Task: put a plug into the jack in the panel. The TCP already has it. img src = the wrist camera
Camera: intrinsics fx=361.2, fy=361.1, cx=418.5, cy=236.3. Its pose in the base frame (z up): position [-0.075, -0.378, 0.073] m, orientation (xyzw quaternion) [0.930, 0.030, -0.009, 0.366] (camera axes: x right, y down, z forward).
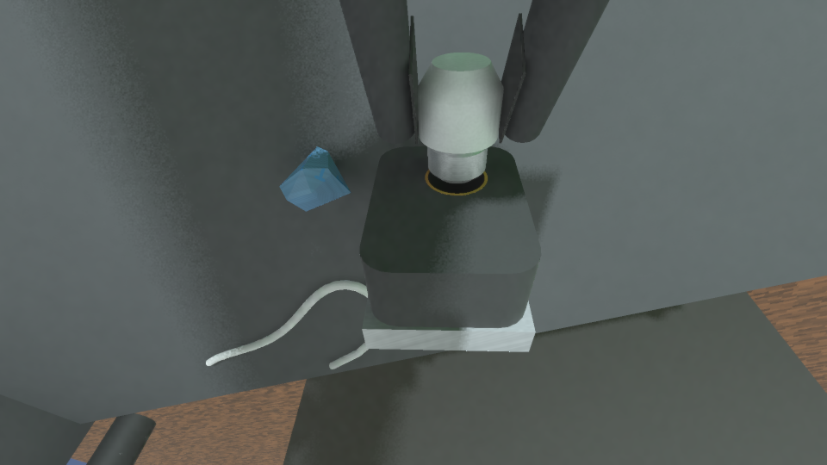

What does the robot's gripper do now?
It's lined up and straight, so push it straight in.
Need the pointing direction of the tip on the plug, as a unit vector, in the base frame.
[0.08, -1.00, 0.00]
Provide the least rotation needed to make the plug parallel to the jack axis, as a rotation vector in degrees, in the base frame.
[0, 0, 0]
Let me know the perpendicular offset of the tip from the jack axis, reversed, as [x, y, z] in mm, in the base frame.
[0.0, 0.0, -0.1]
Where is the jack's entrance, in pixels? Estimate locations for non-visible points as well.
(456,177)
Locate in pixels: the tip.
(456,172)
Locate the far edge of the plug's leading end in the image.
(456,162)
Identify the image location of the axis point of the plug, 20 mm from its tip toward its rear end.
(458,115)
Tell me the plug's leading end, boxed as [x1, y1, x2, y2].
[436, 162, 476, 183]
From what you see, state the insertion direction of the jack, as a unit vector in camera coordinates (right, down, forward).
[0.03, 0.73, 0.68]
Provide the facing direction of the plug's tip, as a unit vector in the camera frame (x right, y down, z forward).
[0.03, 0.73, 0.68]
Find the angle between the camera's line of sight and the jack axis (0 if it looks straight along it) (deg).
57
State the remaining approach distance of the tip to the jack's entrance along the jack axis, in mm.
2 mm
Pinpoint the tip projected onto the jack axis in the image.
(456,172)
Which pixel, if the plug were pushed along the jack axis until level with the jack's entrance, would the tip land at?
(456,177)
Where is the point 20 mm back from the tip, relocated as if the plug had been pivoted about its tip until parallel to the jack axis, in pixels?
(459,115)
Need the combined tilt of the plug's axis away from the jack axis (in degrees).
0
